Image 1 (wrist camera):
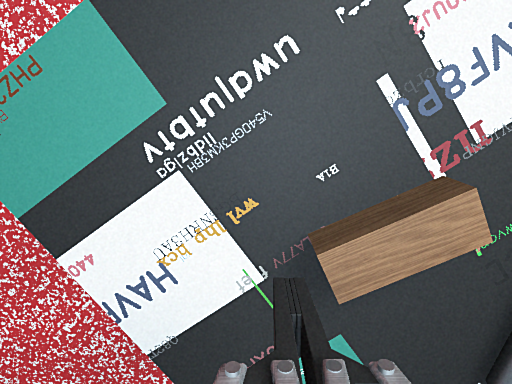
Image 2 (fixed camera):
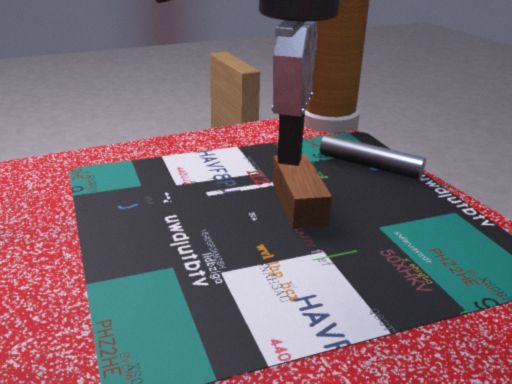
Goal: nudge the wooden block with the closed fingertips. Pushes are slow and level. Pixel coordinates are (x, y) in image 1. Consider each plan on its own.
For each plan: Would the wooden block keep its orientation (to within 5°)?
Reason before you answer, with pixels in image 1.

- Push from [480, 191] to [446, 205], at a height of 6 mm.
Center of mass: [392, 237]
The line of the push goes through the center of mass.
That leaves almost no lever to turn it.
Answer: Yes.

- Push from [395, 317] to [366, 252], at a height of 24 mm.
Center of mass: [392, 237]
Looking along the push, its line passes 21 mm left of the center of mass.
Pushing on the left turns it clockwise.
Answer: No.
